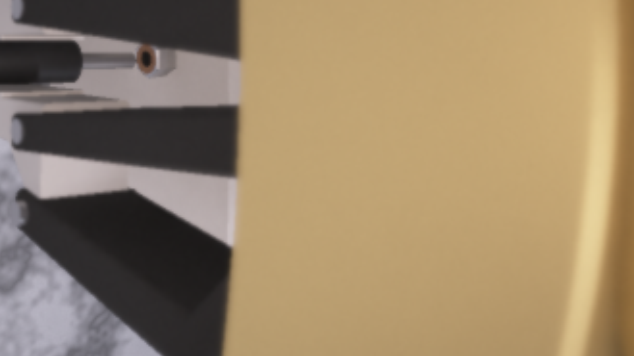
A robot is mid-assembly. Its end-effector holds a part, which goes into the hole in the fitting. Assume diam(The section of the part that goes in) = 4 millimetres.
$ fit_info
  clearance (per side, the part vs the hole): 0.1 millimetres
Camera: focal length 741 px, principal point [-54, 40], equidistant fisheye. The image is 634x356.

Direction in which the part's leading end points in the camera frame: [0.94, 0.00, 0.34]
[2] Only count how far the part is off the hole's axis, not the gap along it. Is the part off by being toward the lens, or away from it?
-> Toward the lens, 2 mm.
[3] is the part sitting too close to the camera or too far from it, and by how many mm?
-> too close to the camera, 2 mm
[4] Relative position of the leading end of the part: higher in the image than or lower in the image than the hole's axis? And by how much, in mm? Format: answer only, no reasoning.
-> 0 mm
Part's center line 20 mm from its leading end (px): [64, 61]
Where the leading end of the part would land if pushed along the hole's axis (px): [151, 58]
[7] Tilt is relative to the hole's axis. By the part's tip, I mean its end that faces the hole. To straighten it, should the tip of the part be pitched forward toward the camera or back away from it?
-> The tip should be pitched back away from the camera.
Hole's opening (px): [146, 58]
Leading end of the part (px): [133, 60]
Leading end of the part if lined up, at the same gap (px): [128, 61]
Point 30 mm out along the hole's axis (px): [50, 70]
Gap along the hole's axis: 6 mm
